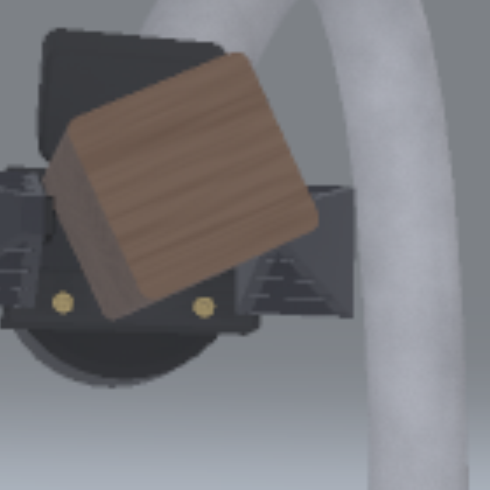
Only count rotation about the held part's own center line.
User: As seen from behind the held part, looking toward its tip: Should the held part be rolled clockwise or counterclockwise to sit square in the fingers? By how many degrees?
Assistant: 25.8 degrees counterclockwise
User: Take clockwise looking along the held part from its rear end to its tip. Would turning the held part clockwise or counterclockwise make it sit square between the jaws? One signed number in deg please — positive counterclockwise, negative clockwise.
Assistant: 25.8
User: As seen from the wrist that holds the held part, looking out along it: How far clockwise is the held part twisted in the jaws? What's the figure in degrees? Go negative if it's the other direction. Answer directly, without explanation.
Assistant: 25.8
